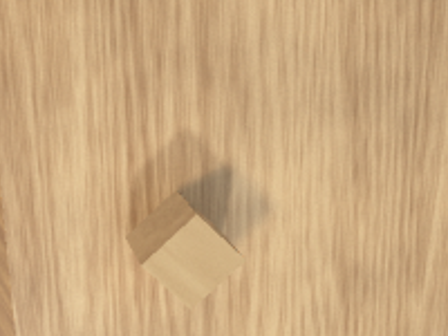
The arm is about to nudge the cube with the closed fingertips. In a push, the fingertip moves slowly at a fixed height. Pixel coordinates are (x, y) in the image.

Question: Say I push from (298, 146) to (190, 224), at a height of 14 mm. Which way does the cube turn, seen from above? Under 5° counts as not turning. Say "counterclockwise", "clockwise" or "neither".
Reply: counterclockwise
